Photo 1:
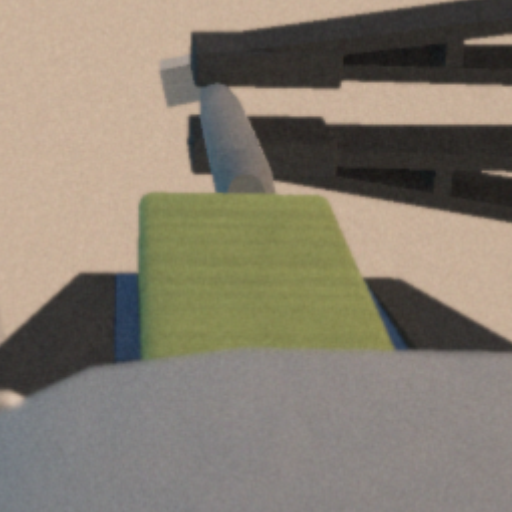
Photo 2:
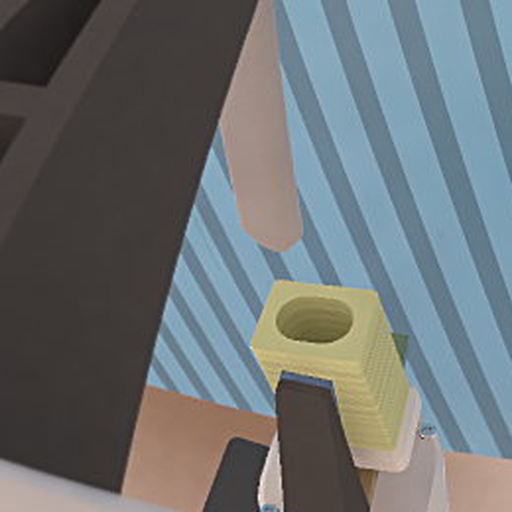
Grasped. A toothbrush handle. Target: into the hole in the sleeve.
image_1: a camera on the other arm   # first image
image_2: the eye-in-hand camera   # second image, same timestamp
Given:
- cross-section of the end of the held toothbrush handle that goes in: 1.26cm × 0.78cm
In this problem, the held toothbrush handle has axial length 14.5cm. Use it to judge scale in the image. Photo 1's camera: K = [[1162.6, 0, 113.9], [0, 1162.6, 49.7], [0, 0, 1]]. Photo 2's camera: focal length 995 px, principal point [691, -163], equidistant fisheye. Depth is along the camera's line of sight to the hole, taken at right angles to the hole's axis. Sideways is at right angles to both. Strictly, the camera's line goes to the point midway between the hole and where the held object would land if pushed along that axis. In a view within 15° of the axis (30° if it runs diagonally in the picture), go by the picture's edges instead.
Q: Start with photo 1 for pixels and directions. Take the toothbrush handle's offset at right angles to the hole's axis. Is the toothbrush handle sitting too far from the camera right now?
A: Yes
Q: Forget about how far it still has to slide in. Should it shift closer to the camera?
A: Yes
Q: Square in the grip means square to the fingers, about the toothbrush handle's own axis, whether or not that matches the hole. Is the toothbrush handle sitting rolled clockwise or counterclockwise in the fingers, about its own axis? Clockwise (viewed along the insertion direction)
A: clockwise
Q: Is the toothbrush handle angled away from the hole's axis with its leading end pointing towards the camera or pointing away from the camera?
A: towards
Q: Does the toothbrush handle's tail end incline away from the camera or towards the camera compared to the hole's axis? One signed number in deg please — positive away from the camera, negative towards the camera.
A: 8.8
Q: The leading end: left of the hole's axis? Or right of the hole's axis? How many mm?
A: right, 4.6 mm
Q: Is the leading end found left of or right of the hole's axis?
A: right
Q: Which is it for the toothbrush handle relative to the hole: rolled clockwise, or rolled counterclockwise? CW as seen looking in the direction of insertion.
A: clockwise
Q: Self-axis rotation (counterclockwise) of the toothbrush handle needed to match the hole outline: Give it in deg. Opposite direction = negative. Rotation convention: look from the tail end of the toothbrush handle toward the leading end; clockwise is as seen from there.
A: 13.5
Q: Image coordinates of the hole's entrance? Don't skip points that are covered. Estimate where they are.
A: [230, 302]
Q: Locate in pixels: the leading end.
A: [248, 202]
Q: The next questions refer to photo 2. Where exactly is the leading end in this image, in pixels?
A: [274, 239]
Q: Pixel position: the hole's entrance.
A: [314, 319]
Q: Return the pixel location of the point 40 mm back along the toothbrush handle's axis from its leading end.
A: [246, 79]
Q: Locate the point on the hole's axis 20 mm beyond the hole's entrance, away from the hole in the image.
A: [289, 256]
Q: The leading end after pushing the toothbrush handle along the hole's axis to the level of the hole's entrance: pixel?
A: [313, 338]
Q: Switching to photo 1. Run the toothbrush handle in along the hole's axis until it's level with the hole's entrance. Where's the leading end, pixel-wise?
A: [278, 313]
